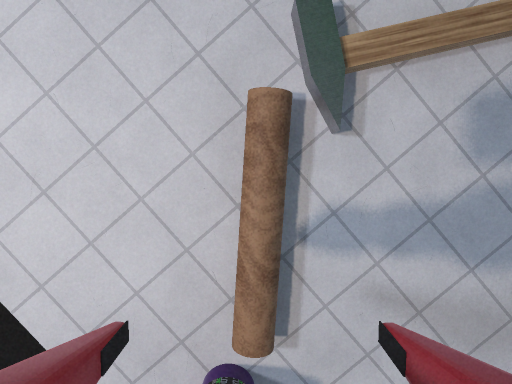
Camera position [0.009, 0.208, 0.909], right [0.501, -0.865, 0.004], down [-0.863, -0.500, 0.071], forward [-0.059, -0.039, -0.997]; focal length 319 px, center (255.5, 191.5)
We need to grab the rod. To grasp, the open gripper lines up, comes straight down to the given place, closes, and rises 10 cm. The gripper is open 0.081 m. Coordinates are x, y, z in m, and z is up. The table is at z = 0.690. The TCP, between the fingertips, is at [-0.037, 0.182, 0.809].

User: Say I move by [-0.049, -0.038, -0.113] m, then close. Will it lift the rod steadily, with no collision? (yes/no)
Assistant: yes

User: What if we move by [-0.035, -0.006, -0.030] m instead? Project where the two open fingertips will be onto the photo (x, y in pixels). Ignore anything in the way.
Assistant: [129, 370] and [320, 370]

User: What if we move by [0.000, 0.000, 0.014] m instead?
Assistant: [108, 356] and [398, 357]

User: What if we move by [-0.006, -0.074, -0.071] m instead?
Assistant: [291, 340] and [436, 340]
